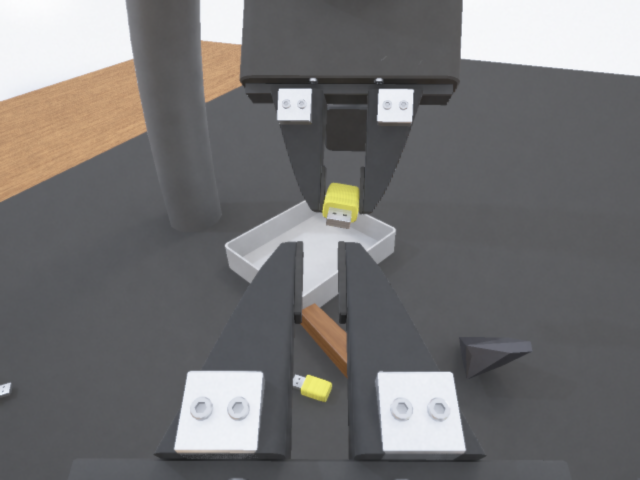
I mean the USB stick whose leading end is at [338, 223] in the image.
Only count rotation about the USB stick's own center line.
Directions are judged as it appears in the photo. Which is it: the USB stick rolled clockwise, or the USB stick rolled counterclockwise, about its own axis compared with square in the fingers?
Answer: clockwise
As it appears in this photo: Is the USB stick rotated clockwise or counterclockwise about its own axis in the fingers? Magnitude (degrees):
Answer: clockwise, 9 degrees
